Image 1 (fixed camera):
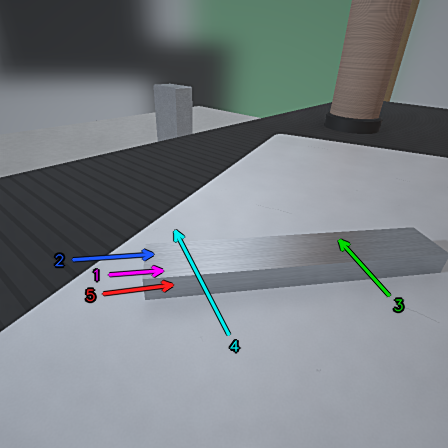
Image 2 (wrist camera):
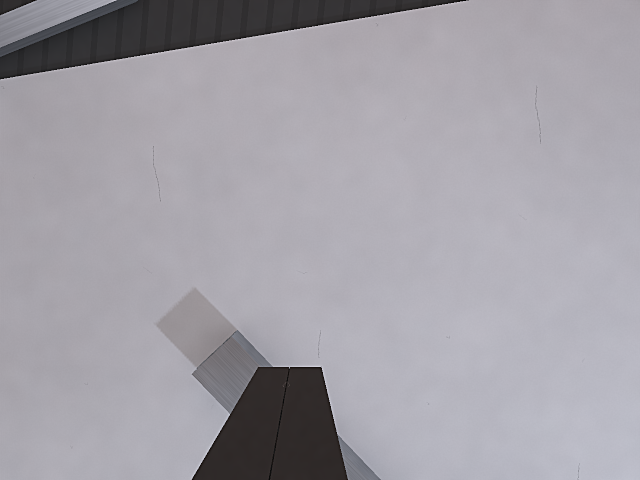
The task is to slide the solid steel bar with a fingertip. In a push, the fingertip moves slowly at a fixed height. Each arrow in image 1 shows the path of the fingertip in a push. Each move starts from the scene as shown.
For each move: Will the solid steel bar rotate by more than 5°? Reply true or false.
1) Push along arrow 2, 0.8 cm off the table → false
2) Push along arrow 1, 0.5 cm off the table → false
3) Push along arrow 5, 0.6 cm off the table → false
